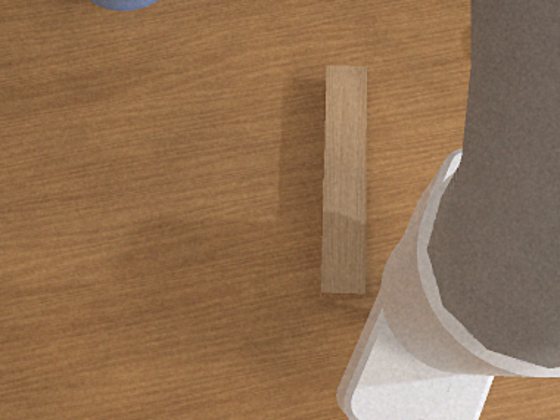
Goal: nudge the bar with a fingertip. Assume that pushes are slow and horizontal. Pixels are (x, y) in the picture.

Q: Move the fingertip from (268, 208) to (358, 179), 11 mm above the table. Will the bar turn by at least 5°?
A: Yes.
